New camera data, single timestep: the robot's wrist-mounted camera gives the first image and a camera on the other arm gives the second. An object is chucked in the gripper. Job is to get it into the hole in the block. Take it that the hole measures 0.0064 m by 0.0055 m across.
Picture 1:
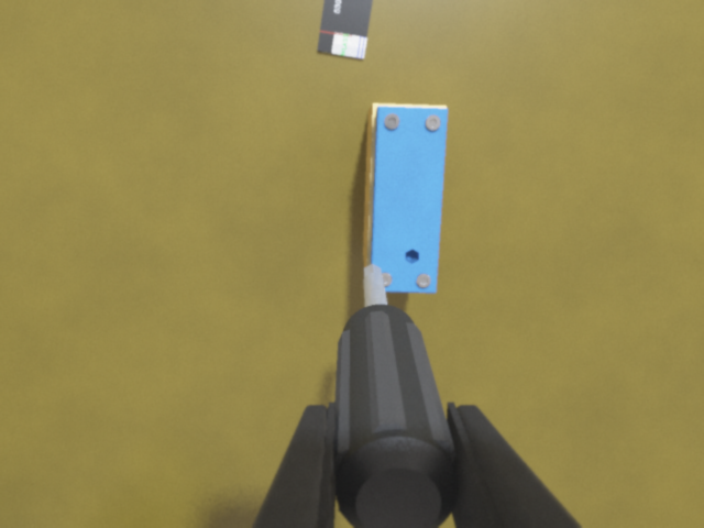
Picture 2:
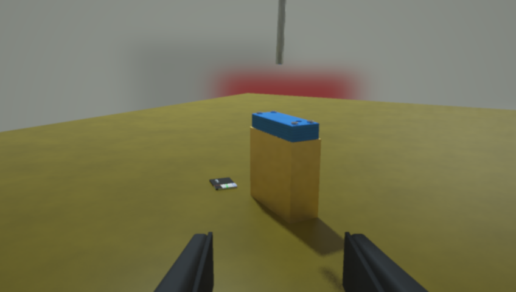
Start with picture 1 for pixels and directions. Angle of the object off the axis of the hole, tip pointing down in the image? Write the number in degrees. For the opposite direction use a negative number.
-4
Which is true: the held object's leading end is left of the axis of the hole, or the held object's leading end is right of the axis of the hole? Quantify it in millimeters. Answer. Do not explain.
left, 18 mm
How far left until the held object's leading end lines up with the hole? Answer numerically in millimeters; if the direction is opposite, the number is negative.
-18
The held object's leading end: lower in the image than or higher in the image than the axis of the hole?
higher
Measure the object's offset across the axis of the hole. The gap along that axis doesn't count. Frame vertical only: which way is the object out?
Toward the top
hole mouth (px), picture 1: (412, 256)
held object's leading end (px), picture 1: (372, 272)
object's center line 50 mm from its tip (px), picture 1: (379, 333)
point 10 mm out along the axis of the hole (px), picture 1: (414, 261)
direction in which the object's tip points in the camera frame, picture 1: [0.00, -0.28, 0.96]
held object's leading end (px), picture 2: (279, 64)
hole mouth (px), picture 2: (298, 121)
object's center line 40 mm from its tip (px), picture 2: (281, 12)
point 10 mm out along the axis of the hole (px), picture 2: (299, 109)
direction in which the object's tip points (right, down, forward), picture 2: [-0.03, 0.95, 0.30]
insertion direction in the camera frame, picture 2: [0.00, 0.97, 0.24]
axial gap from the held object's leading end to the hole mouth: 48 mm
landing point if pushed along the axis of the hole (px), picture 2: (278, 122)
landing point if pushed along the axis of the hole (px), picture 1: (368, 244)
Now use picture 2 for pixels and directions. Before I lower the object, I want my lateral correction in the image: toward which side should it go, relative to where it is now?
The right.
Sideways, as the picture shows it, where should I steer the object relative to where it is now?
Further right
